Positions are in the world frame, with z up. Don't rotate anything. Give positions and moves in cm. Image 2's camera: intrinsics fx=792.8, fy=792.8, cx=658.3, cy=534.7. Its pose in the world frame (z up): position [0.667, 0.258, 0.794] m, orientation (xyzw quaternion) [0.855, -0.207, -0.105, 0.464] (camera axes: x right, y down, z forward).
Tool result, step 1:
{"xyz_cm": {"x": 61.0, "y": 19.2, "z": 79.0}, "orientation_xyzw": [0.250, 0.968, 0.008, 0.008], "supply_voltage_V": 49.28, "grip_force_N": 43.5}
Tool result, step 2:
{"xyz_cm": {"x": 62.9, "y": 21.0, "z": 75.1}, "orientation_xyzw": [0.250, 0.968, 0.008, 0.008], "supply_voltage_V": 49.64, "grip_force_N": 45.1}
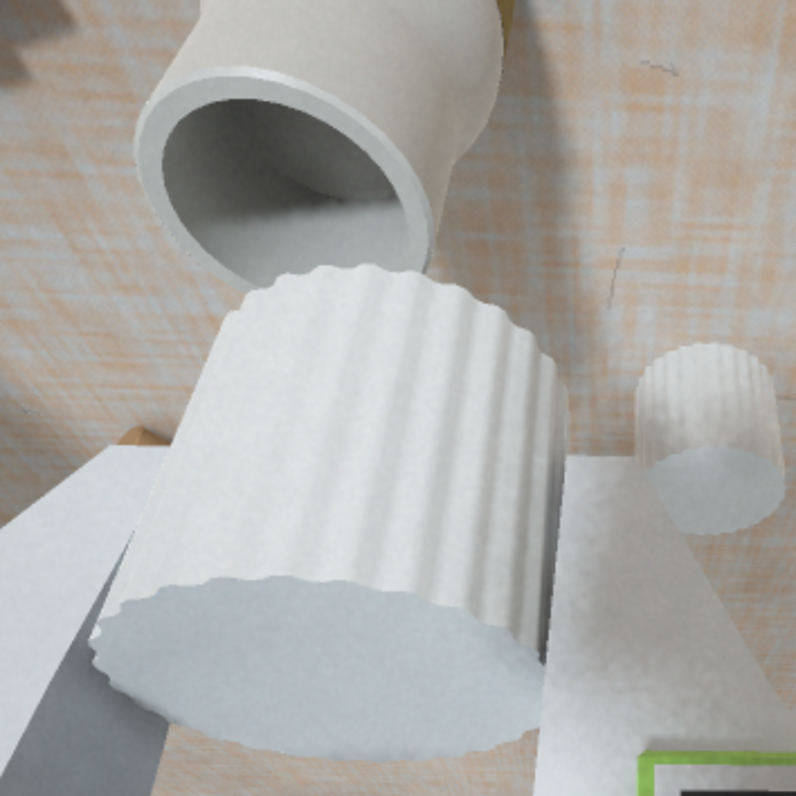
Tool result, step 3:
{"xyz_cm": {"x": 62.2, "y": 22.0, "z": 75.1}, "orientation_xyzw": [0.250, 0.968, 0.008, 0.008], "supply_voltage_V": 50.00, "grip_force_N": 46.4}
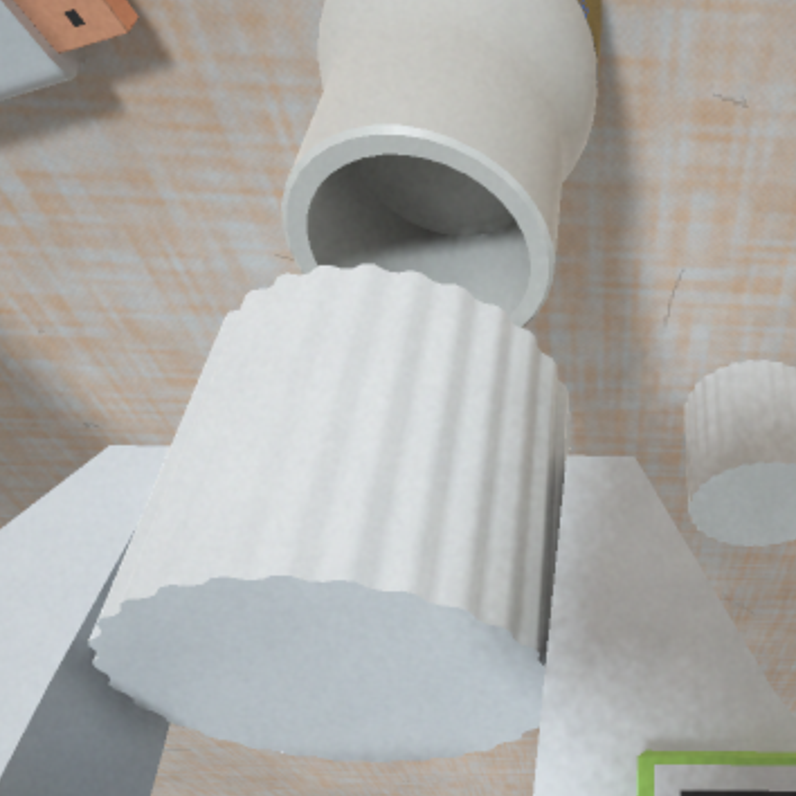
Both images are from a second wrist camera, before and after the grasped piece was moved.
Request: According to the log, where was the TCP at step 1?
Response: {"x": 61.0, "y": 19.2, "z": 79.0}
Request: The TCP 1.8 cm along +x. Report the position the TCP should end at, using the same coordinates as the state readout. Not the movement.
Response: {"x": 64.0, "y": 22.0, "z": 75.1}
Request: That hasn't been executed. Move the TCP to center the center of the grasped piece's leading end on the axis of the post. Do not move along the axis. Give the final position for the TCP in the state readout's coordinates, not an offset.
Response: {"x": 62.4, "y": 22.3, "z": 75.1}
